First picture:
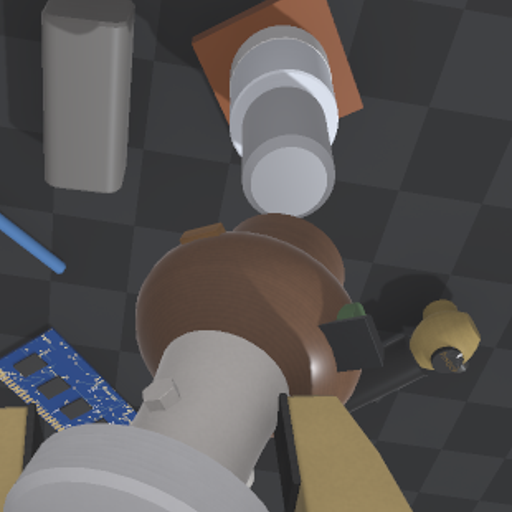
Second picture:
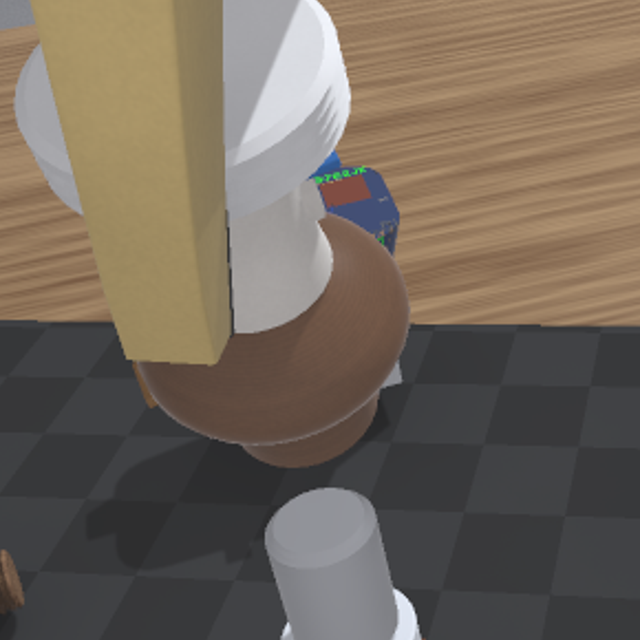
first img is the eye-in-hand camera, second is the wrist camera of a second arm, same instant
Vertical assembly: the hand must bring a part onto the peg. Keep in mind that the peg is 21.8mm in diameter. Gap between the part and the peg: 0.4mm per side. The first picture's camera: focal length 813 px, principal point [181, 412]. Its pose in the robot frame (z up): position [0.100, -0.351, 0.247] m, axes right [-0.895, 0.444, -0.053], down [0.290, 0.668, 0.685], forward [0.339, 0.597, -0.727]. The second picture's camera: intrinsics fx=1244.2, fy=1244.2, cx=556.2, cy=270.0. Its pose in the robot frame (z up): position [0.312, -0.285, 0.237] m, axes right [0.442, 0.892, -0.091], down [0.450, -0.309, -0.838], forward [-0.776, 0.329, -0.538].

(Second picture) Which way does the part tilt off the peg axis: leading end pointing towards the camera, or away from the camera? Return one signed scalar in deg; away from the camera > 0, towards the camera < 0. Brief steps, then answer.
If it were straight, the part would be seen about 54° from end-on
It's seen about 36° from end-on
Its back end leans 54 - 36 = 18° towards the camera, so its leading end points away from the camera
=> 18
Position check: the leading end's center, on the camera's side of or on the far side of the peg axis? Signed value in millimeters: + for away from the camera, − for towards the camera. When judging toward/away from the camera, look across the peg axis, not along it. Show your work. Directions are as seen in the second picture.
The second picture: leading end at [305, 404], peg at [318, 519]
The first picture: leading end at [282, 268], peg at [288, 183]
Let g be the gap along the axis, d the offset away from the second picture's camera, and s the offset to the right in the second picture
s ≈ 3.0 mm
In the second picture it looks 20.3 mm out along the axis: 0.75 g + 0.66 d - 0.01 s = 20.3
In the first picture it looks -2.8 mm across the axis (right is positive): 0.99 d + 0.16 s = -2.8
Solving: g = 30.0 mm, d = -3.3 mm
=> -3.3
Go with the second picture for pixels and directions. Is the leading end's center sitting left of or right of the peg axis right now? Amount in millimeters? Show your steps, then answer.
Leading end at [305, 404], peg at [318, 519]
Gap along the axis ≈ 30.1 mm
Pushed straight on, it lands at [336, 526]
Its miss has a component of 15.8 px right
Scale that way ≈ 5.31 px/mm
Offset = 15.8 / 5.31 = 3.0 mm
=> Right, 3.0 mm
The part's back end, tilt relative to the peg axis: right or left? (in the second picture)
Left
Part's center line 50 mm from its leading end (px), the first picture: [200, 430]
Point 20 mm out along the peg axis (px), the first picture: [292, 227]
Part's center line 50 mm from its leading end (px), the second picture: [235, 219]
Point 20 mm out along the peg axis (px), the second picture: [297, 440]
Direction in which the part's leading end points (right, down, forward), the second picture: [0.05, 0.63, 0.77]
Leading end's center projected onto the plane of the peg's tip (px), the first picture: [277, 198]
